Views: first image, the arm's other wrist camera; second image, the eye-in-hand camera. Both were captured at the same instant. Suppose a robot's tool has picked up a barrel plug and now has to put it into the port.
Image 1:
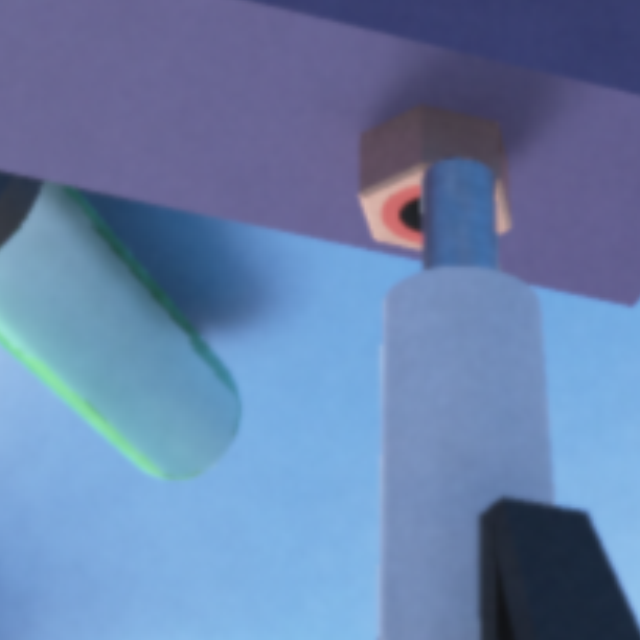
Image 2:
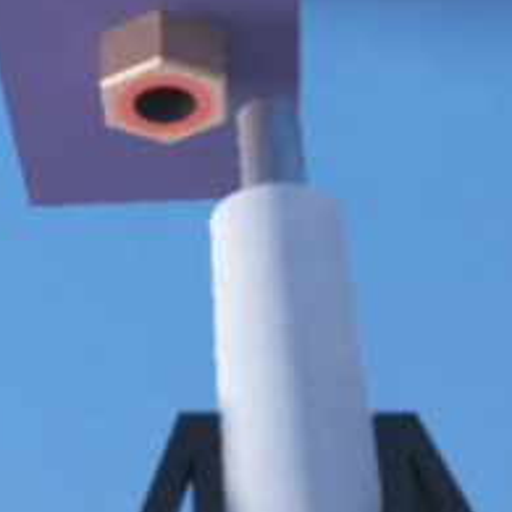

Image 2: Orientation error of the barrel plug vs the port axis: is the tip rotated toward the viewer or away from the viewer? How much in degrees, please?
0.0 degrees
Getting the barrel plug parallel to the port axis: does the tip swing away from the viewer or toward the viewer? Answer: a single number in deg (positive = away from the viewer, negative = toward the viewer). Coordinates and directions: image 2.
0.0
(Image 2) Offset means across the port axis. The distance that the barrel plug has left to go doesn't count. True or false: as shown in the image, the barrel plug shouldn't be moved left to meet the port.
False
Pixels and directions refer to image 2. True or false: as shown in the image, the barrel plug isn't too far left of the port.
True
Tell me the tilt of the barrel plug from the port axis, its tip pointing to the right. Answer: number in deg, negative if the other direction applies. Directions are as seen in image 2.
0.0
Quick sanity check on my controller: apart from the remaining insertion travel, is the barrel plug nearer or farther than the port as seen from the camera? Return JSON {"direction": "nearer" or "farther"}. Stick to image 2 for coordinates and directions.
{"direction": "nearer"}
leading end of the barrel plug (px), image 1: (457, 171)
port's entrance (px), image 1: (436, 214)
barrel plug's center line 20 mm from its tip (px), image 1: (465, 438)
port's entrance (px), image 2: (165, 104)
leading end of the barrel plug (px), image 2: (268, 108)
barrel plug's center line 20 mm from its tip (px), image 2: (287, 327)
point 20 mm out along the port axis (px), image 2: (167, 315)
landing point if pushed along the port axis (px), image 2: (266, 88)
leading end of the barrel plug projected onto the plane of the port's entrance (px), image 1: (457, 146)
